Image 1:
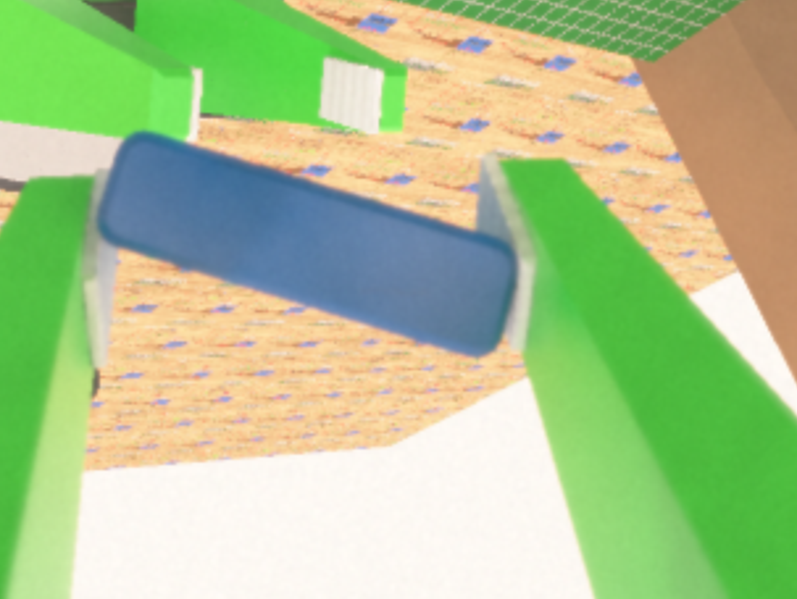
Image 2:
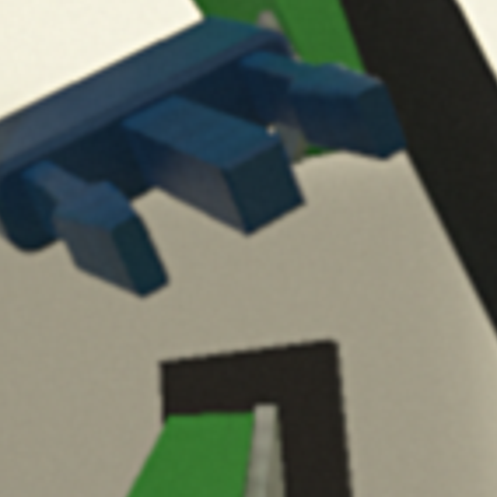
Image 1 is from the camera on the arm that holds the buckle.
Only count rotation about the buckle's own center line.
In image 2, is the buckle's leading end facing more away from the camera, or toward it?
toward
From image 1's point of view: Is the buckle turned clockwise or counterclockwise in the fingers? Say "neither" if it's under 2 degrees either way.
clockwise
